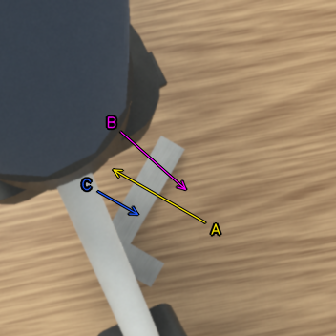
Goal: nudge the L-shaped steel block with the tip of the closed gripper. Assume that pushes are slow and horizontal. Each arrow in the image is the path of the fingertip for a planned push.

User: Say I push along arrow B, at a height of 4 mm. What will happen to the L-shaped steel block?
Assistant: It slides, and turns clockwise by about 35° (seen from above).
